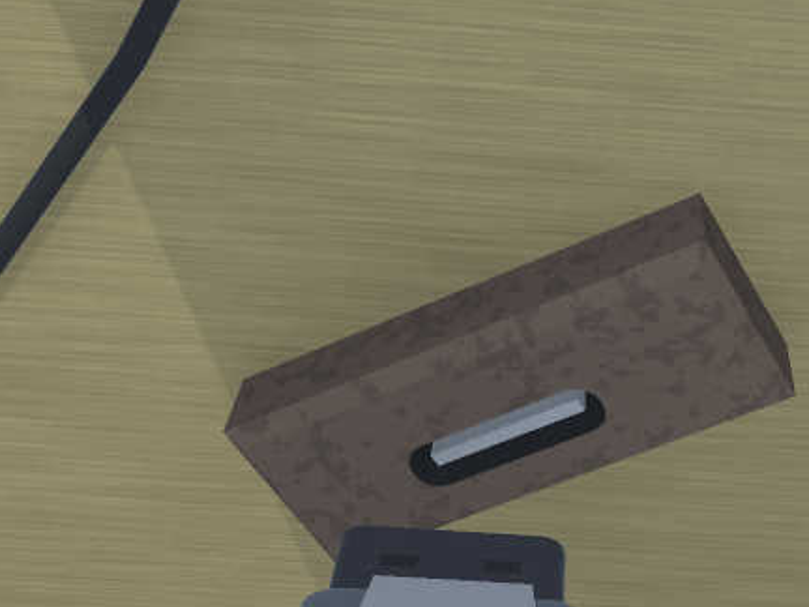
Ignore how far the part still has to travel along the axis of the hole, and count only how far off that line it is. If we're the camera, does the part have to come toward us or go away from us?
toward us
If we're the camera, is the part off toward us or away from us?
away from us
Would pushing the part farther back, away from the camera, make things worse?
Yes
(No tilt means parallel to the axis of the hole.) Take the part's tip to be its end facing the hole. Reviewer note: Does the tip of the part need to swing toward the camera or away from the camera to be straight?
The tip needs to swing 2° toward the camera.
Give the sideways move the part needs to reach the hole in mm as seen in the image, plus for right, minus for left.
+4.0 mm
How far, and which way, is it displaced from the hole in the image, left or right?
4.0 mm left
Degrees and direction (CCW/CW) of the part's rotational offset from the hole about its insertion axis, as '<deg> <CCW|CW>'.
33 CW
